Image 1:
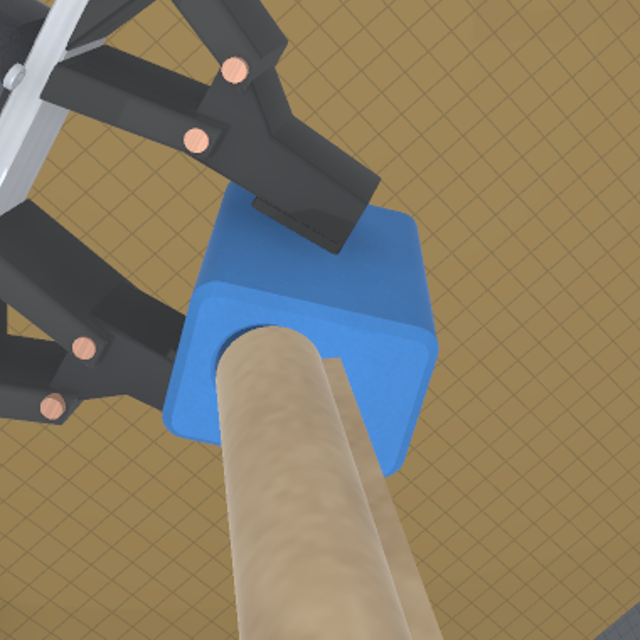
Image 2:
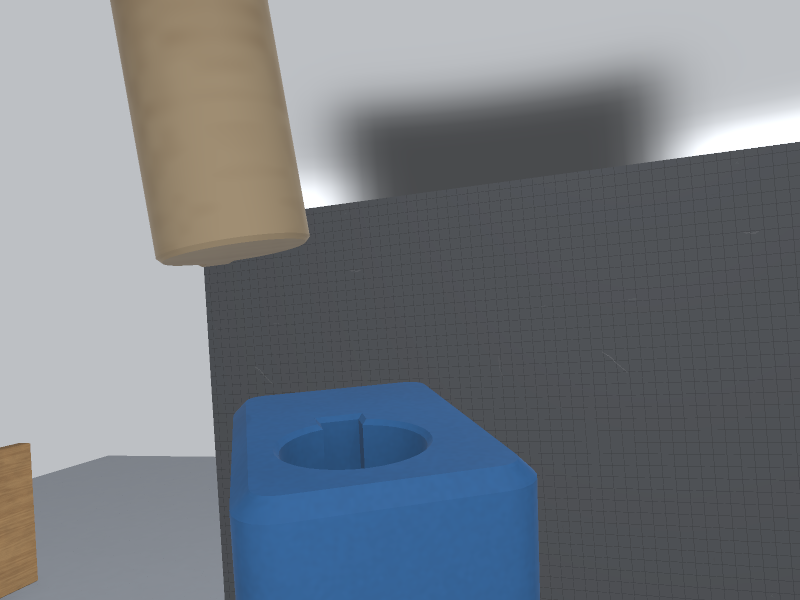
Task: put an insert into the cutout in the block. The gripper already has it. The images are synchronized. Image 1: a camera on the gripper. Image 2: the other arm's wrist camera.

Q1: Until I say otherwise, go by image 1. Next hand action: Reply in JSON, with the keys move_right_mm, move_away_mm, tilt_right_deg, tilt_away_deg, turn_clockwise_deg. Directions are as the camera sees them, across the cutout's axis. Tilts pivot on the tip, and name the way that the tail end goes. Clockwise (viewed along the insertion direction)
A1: {"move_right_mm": -1.0, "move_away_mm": 11.1, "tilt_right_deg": -8, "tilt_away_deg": 5, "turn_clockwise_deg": 15}
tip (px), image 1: (269, 374)
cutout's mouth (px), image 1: (263, 371)
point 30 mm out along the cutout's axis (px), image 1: (248, 475)
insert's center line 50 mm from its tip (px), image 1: (312, 581)
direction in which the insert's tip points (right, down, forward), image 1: [-0.23, -0.21, 0.95]
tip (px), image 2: (235, 252)
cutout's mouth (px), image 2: (353, 441)
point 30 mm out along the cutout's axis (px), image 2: (339, 164)
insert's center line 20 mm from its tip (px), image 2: (201, 60)
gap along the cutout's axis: 21.2 mm
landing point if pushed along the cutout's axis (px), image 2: (249, 454)
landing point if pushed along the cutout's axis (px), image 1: (278, 311)
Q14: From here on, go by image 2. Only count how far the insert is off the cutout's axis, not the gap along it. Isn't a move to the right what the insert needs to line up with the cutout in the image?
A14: Yes
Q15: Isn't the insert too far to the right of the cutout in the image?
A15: No
